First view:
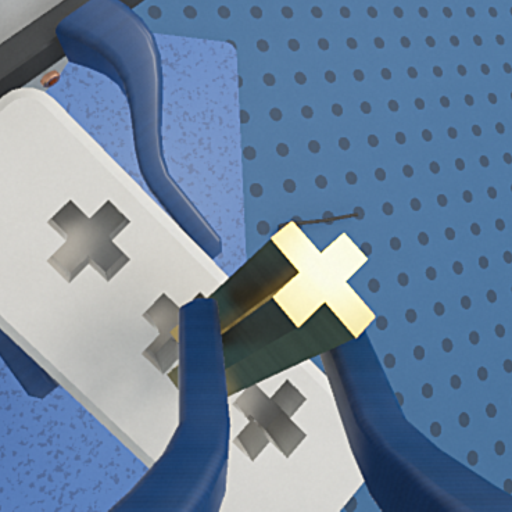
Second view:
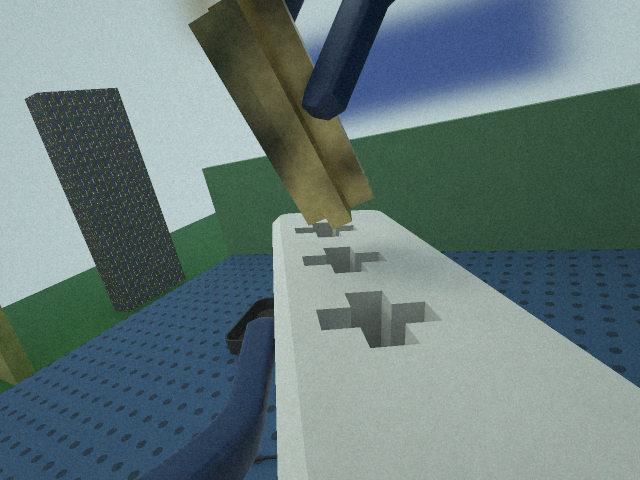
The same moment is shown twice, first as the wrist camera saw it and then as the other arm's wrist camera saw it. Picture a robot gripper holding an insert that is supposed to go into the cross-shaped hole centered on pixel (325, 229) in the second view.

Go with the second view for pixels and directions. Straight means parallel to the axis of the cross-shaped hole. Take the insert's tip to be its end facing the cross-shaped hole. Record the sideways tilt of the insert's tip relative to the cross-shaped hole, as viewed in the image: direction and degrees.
Right, 25°

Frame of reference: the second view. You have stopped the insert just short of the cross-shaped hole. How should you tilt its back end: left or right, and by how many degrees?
Right, 25°

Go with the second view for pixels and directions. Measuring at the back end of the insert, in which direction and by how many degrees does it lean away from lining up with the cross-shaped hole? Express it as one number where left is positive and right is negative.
+25°

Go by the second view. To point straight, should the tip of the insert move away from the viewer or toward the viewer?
toward

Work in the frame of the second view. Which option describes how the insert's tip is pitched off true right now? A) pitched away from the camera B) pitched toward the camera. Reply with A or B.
A

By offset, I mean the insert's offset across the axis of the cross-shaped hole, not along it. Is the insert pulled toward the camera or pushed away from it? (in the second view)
pulled

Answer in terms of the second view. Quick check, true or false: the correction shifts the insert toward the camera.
False

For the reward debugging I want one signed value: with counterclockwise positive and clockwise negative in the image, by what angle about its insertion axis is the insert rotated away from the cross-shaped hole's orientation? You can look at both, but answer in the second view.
-11°

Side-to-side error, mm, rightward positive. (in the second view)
3 mm

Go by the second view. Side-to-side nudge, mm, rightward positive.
-3 mm

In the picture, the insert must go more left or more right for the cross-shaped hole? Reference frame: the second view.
More left
